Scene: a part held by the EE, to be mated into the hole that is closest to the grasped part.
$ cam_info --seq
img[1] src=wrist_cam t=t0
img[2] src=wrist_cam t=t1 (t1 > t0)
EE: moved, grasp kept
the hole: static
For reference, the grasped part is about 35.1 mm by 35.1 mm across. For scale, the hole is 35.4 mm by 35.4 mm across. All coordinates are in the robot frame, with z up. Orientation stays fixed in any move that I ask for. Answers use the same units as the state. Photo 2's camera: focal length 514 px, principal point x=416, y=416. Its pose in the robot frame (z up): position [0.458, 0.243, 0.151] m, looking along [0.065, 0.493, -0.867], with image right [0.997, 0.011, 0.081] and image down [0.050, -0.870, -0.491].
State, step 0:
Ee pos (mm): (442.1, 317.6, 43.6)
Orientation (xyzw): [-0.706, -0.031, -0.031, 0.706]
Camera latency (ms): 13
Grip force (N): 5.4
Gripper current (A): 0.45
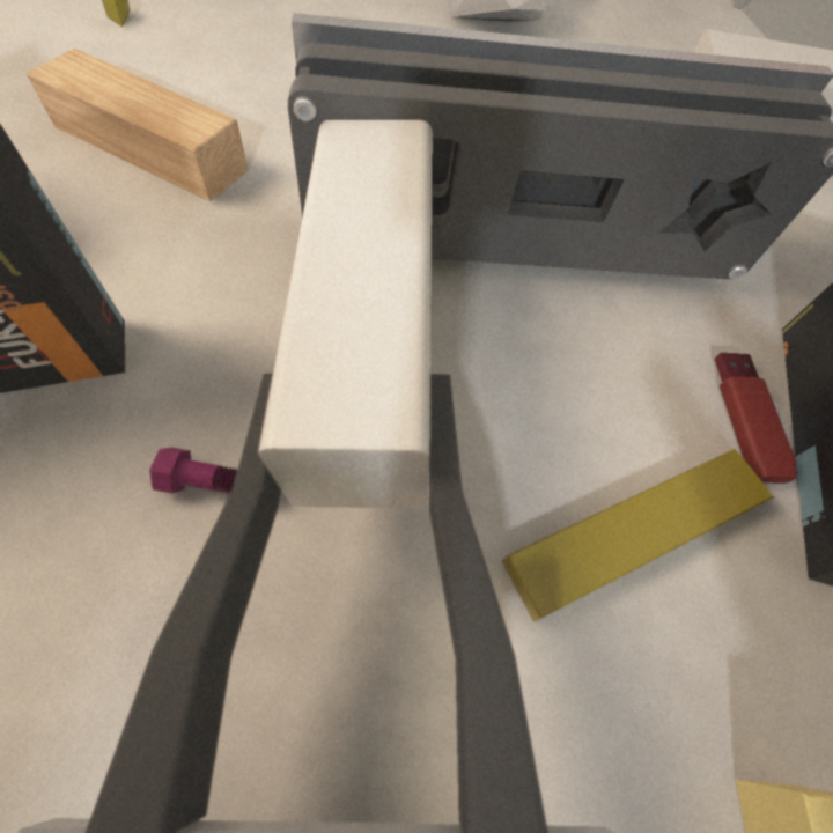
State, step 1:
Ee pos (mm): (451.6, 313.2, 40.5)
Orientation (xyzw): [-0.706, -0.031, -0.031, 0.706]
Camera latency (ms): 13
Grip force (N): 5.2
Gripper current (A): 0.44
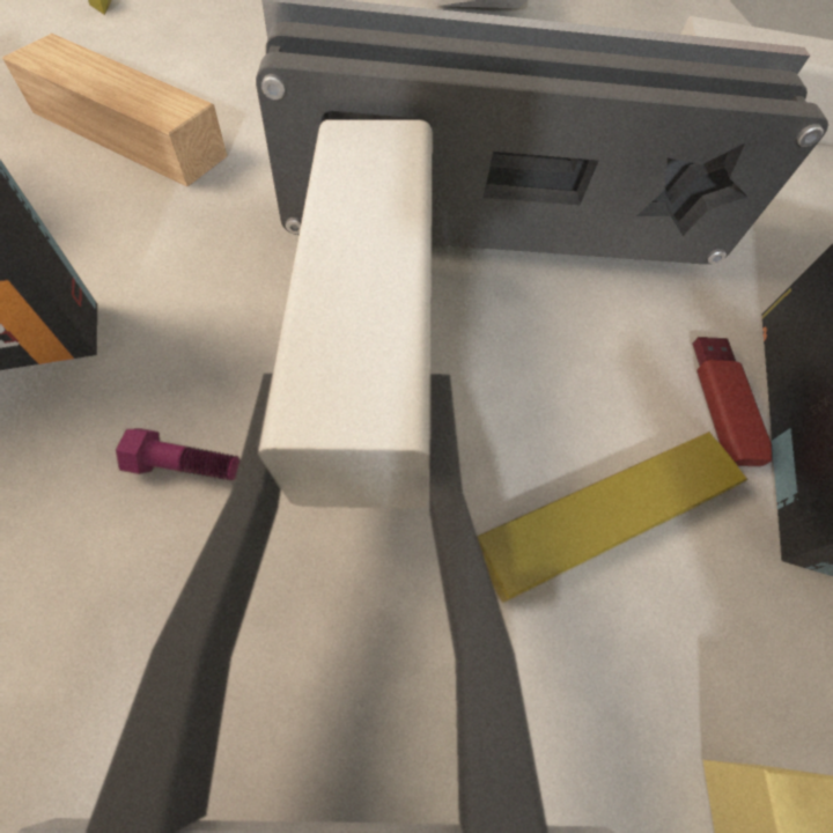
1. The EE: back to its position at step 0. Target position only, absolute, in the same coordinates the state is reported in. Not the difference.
(442.1, 317.6, 43.6)
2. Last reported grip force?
5.2 N
